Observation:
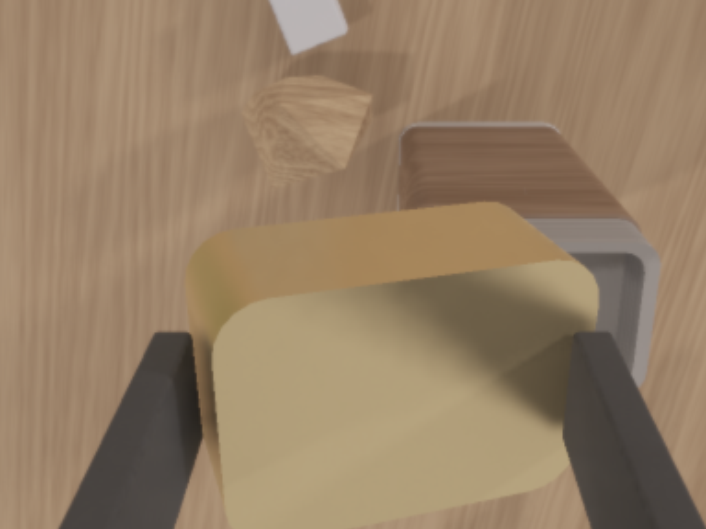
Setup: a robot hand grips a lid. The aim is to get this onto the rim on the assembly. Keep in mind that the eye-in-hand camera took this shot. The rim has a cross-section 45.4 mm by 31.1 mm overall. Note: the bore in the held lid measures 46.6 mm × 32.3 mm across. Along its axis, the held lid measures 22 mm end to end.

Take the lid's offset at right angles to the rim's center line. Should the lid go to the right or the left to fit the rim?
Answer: It should go to the right.

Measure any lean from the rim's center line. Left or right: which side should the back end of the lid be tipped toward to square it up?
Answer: Left

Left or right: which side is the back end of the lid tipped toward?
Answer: Right

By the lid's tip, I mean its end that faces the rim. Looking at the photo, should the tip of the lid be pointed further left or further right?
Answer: It should be pointed further right.

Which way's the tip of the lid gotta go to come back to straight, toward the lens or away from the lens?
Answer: Away

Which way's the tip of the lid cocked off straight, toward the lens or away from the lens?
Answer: Toward

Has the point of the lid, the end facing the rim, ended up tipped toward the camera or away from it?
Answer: Toward the camera

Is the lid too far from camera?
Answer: No
